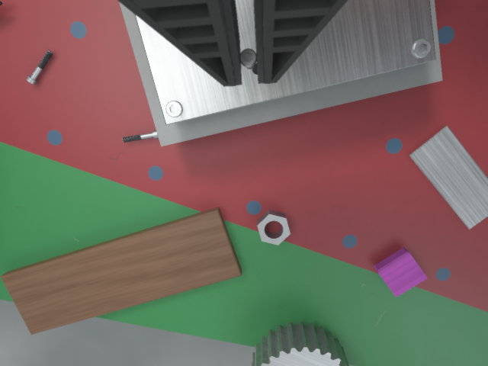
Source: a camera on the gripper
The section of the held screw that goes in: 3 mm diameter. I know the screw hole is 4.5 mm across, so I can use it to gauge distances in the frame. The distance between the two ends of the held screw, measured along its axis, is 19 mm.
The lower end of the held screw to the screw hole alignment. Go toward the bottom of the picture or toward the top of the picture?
Up
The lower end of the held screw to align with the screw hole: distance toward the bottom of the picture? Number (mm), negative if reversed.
-0.9
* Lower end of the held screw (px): (249, 64)
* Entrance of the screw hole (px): (257, 68)
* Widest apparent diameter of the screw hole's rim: 12 px
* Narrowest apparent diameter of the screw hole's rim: 11 px
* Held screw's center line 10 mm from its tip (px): (249, 61)
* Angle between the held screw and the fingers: 28°
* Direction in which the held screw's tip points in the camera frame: [0.04, -0.23, 0.97]
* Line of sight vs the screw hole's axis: 5°
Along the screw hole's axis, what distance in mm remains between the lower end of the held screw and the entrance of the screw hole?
Hard to tell when looking along the axis: probably 19 to 34 mm. A look from the side would settle it.
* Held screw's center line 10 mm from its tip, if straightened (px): (249, 61)
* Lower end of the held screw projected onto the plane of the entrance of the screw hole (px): (251, 71)
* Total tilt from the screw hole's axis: 0°
